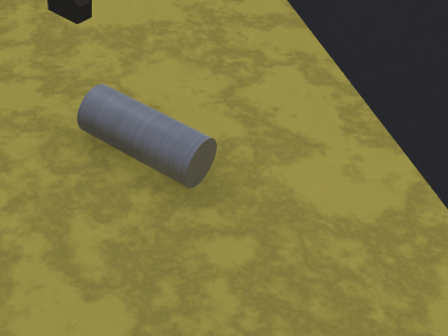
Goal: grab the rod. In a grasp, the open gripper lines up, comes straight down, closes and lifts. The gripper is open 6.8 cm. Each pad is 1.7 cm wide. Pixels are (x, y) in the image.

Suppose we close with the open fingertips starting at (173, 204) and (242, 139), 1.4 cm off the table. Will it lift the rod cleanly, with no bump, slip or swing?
Yes
